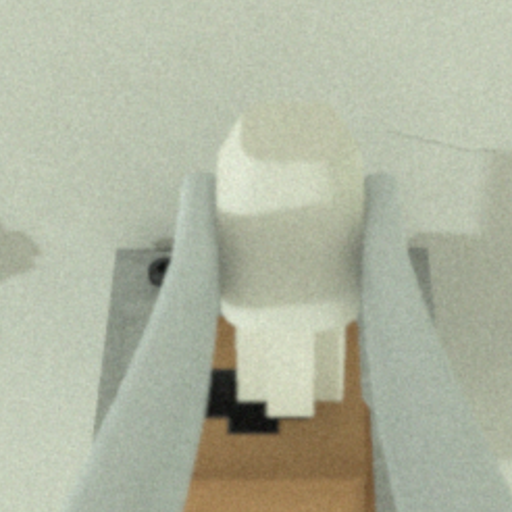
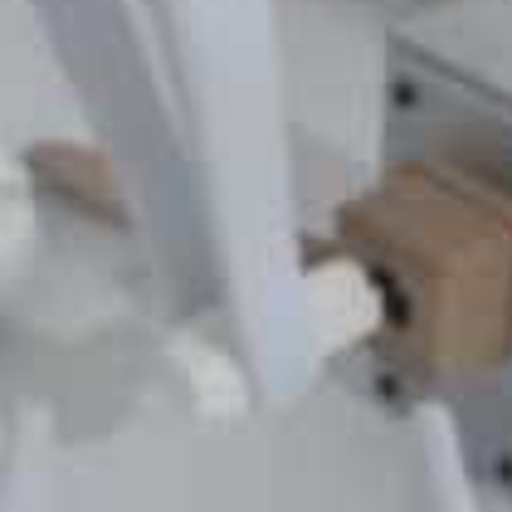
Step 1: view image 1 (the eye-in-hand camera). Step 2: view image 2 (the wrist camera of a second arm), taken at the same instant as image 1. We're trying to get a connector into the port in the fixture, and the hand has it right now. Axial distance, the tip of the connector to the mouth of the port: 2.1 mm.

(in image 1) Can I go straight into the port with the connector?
No. Shift the connector 4 mm left. Then guide it straight in.
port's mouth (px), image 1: [254, 393]
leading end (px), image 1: [290, 379]
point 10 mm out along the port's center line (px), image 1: [252, 333]
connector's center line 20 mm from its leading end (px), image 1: [290, 252]
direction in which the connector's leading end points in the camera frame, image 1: [0.00, 0.77, 0.64]
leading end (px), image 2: [356, 293]
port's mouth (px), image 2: [383, 298]
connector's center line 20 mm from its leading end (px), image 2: [260, 342]
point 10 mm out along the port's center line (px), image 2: [337, 322]
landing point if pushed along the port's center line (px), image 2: [365, 288]
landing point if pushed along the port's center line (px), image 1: [290, 391]
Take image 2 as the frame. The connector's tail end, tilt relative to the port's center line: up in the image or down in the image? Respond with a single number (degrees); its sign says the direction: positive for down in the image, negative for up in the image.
0.0
